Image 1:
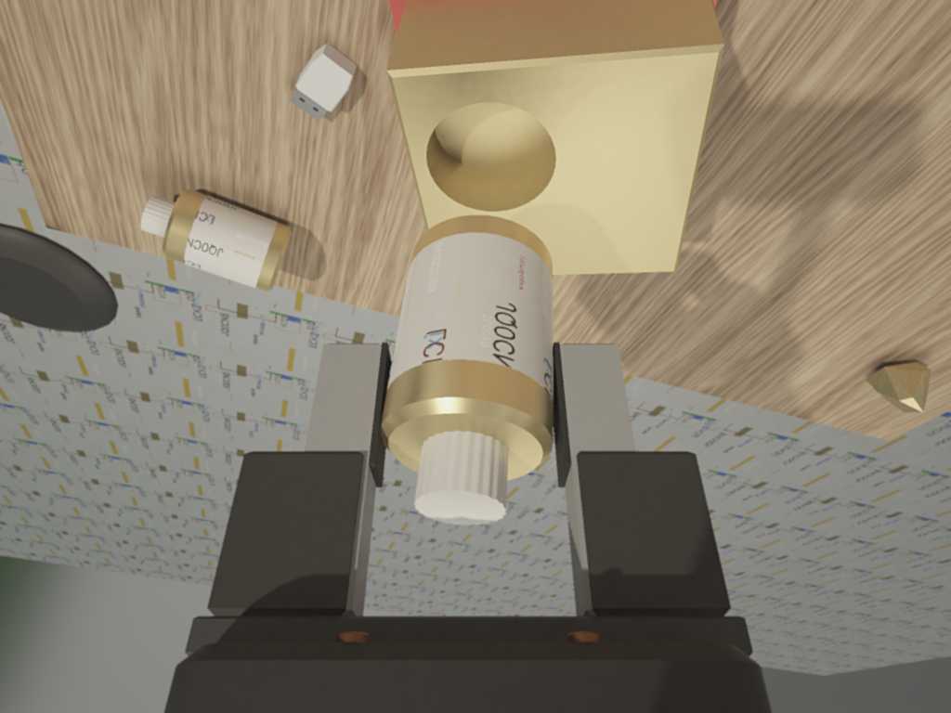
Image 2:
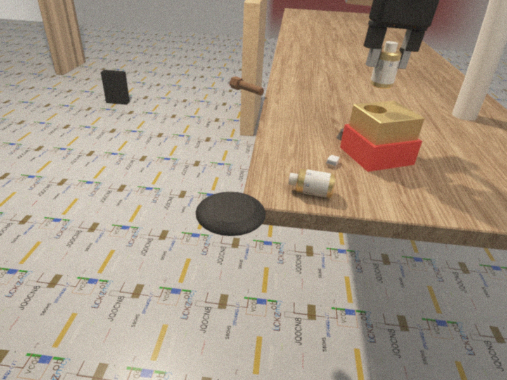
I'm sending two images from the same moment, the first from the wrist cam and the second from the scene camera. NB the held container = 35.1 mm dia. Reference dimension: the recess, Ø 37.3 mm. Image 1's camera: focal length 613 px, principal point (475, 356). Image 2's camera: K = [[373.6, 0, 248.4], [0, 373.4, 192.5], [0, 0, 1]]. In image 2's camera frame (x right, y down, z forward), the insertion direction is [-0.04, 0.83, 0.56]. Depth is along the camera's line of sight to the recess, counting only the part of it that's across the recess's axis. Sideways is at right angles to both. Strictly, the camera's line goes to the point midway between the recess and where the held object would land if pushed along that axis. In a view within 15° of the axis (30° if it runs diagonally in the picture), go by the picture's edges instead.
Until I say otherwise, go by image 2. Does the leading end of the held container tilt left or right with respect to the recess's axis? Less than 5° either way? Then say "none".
none
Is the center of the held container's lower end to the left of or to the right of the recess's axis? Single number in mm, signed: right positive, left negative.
0.3
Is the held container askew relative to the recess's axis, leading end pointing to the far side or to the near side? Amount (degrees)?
0°
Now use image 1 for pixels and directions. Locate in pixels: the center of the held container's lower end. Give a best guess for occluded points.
(482, 262)
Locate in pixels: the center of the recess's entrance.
(490, 161)
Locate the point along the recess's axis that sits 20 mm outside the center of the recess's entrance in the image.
(486, 209)
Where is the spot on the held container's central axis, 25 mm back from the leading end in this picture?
(475, 342)
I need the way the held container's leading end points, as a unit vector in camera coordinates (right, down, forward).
[0.07, -0.81, 0.58]
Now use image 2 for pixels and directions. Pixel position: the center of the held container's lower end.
(381, 85)
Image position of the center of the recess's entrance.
(375, 109)
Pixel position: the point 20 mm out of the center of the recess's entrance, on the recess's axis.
(378, 97)
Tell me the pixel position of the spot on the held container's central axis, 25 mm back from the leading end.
(385, 69)
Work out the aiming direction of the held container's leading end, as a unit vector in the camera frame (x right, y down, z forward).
[-0.04, 0.83, 0.56]
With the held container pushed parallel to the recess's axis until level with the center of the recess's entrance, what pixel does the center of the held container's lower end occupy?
(375, 109)
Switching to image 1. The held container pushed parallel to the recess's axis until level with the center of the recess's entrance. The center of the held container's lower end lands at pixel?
(491, 162)
